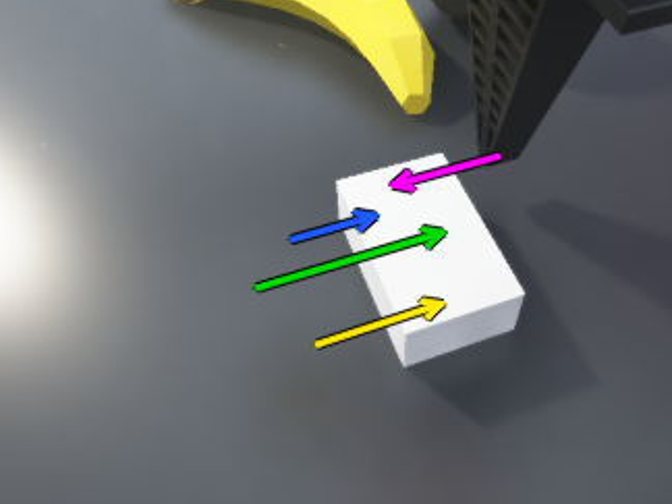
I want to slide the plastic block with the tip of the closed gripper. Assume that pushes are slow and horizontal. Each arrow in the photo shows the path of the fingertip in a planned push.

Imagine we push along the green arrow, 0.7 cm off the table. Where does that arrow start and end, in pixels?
From [257, 287] to [441, 232]

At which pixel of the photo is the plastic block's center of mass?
[423, 254]

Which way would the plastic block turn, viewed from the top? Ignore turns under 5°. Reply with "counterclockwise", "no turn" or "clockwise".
clockwise
